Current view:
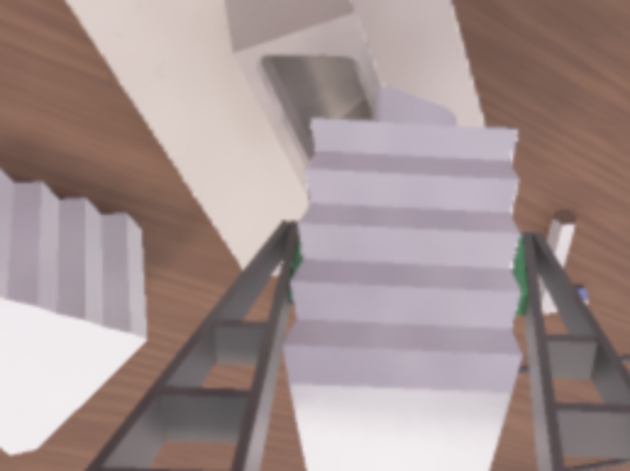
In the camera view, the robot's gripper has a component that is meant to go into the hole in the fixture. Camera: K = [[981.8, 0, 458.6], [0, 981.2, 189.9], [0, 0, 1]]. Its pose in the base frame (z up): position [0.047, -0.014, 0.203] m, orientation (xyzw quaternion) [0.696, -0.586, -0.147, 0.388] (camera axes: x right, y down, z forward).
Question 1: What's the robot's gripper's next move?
Tilt the component's tail end 16.5 degrees right and 7.8 degrees towards the camera, pivoting on its tip. Roll it 14.8 degrees counterclockwise, as seen from its tail end. Shift the component 14 mm left and 6 mm towards the camera. Then slide it straight in.
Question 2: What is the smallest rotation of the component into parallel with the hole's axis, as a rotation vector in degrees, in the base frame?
[12, 14, 0]
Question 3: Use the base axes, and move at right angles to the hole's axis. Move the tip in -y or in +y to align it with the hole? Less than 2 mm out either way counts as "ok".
+y
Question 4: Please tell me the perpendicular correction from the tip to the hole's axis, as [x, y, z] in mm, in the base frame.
[-0.5, 14.9, 0.0]
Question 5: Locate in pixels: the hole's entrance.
(329, 114)
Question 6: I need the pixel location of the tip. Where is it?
(414, 142)
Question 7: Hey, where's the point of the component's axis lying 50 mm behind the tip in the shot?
(401, 396)
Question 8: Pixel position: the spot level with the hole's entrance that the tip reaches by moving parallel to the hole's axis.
(405, 115)
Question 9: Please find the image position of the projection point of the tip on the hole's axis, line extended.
(336, 141)
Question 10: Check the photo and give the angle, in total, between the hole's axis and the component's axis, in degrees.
18.2 degrees
